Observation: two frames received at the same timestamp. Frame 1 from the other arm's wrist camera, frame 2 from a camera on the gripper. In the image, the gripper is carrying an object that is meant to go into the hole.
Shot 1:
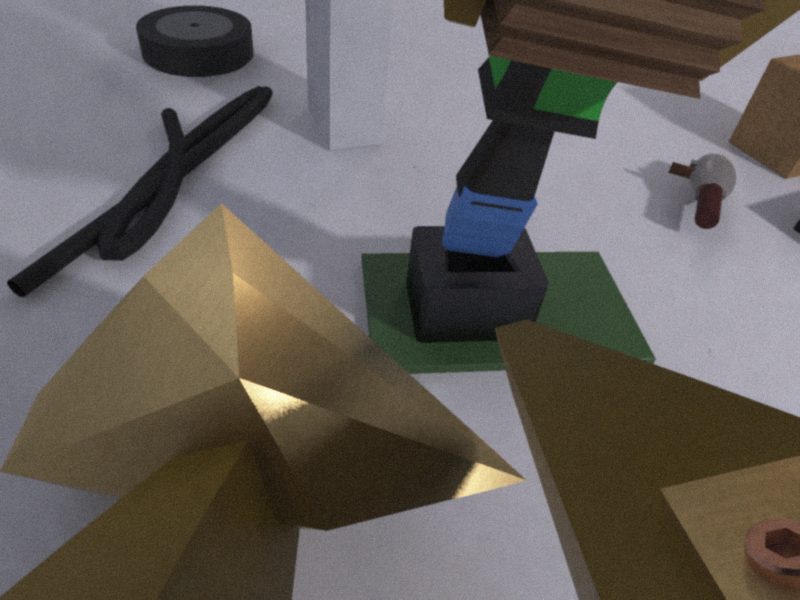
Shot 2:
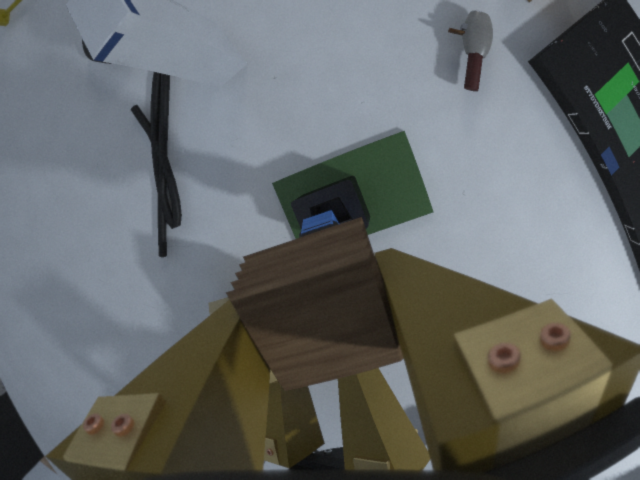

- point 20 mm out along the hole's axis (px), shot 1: [492, 189]
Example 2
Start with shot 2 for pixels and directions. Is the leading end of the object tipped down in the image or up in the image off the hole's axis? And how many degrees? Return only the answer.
up, 6°
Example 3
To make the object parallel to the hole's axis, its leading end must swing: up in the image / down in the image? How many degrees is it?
down, 6°
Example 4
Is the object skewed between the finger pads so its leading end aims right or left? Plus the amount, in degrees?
0°
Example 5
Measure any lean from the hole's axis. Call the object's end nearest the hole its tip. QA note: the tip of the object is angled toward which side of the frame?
Left
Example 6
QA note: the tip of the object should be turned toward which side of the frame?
Right
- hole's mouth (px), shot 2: [329, 214]
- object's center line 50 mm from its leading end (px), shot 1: [556, 60]
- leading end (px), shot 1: [469, 240]
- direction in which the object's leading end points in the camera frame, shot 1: [-0.23, 0.59, 0.78]
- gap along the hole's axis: 6.0 mm
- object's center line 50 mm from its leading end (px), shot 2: [321, 275]
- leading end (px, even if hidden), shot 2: [321, 223]
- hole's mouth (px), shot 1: [478, 255]
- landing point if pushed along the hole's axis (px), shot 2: [323, 220]
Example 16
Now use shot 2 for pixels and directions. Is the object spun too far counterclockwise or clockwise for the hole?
Clockwise
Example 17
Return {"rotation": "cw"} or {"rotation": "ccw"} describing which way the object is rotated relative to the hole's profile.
{"rotation": "cw"}
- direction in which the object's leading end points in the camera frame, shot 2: [0.00, -0.38, 0.93]
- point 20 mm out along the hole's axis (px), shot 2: [321, 225]
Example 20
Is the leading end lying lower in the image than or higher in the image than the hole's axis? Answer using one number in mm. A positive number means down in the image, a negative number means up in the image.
2.7
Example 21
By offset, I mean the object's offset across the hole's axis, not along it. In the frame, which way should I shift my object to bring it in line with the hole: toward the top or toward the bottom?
top
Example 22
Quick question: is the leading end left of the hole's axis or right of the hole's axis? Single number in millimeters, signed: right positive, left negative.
-2.7
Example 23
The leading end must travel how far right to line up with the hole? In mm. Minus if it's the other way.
2.7
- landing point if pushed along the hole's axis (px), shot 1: [465, 259]
